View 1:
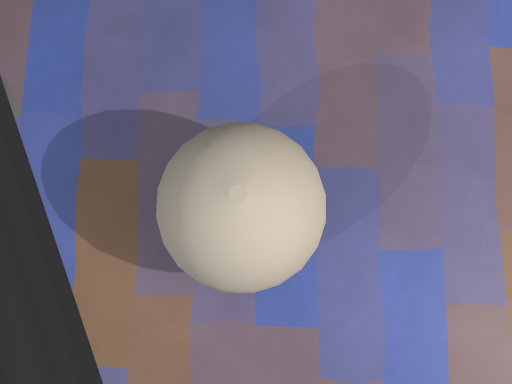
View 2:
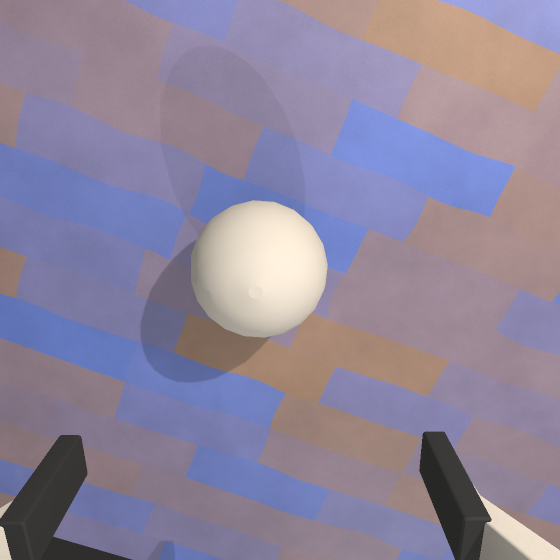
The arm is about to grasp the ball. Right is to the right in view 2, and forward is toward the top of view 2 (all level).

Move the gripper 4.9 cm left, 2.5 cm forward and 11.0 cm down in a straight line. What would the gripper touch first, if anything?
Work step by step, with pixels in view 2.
Path of the gripper's tip: (252, 453) to (168, 272)
Height above the table: 15.7 cm to 4.7 cm
After 9.9 cm, a finger hits the ball at (289, 286).
Answer: The ball
